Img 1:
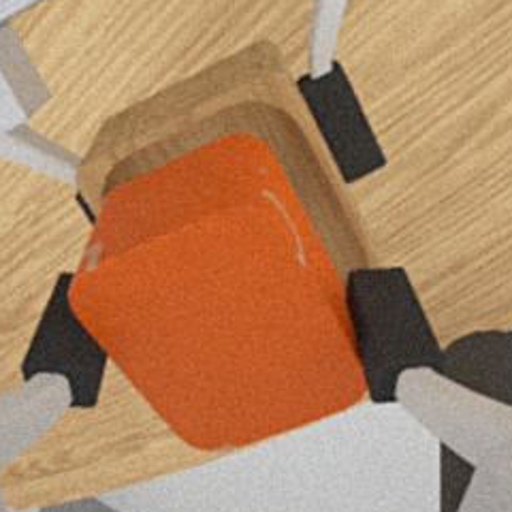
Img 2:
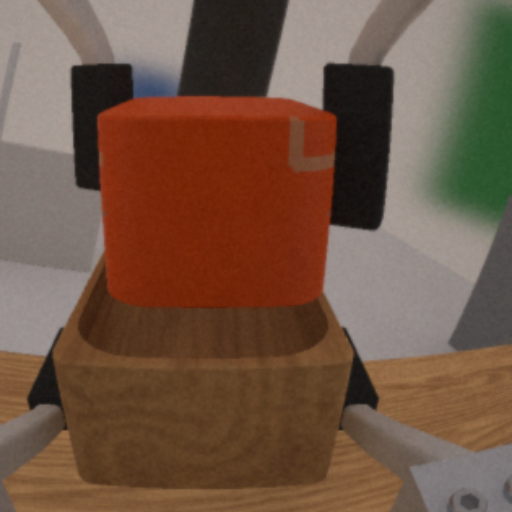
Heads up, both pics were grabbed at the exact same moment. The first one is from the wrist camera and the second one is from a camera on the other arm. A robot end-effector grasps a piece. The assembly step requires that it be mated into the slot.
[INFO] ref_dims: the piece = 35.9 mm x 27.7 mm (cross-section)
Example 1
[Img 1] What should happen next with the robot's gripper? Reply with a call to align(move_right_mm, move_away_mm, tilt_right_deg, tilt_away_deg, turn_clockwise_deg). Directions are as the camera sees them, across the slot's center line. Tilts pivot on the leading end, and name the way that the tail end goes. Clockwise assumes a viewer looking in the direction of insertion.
align(2.2, 0.7, 0, 0, 0)
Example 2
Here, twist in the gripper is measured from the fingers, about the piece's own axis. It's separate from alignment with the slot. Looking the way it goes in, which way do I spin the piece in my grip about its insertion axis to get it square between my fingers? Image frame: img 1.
Clockwise
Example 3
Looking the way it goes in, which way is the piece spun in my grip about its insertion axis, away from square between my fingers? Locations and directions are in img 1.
Counterclockwise
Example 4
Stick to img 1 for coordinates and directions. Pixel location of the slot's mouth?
(239, 240)
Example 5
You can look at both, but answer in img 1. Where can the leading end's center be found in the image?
(226, 256)
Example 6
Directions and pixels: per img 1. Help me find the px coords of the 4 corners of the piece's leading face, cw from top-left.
(87, 199), (254, 119), (353, 301), (203, 362)
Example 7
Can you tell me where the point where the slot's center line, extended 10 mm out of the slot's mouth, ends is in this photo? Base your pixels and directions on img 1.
(241, 274)
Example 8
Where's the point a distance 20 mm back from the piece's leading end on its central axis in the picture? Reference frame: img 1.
(226, 340)
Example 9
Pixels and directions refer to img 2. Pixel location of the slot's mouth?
(203, 280)
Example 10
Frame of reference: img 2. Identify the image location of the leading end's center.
(213, 251)
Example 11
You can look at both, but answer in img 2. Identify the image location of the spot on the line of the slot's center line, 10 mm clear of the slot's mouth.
(203, 221)
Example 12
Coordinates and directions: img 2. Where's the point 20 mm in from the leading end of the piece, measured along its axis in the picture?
(214, 118)
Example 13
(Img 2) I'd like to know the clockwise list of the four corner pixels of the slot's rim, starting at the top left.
(119, 233), (286, 233), (343, 353), (62, 353)
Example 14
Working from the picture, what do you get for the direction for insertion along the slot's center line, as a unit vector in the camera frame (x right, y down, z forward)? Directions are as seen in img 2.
[0.00, 0.97, 0.25]
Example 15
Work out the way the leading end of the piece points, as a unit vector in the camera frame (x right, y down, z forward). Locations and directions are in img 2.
[0.00, 0.97, 0.25]
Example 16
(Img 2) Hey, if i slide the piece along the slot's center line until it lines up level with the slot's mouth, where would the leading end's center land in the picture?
(213, 285)
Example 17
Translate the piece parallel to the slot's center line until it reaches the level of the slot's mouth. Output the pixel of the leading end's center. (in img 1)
(226, 237)
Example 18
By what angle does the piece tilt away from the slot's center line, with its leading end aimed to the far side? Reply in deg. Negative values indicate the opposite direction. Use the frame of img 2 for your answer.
-0.2
